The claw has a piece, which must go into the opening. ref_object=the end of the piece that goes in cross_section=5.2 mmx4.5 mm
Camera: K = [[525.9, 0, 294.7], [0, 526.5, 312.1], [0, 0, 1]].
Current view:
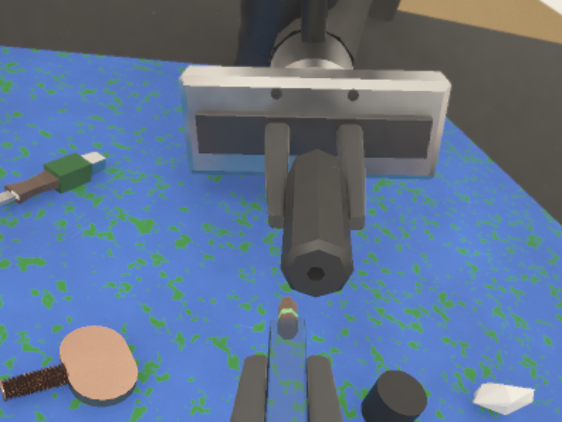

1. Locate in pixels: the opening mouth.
(315, 274)

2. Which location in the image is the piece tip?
(287, 299)

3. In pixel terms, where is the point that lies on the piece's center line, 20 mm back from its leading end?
(287, 347)

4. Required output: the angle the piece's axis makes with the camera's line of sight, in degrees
36

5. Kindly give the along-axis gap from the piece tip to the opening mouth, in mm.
11

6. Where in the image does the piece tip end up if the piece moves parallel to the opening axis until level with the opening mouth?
(289, 274)

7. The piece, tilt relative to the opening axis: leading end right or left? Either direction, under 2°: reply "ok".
ok

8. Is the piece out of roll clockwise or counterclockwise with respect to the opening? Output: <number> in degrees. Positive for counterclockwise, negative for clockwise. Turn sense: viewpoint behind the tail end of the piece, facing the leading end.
8

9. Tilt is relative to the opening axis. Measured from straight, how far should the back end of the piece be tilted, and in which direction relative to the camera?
5°, away from the camera

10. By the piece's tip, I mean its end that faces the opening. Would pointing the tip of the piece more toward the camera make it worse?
No
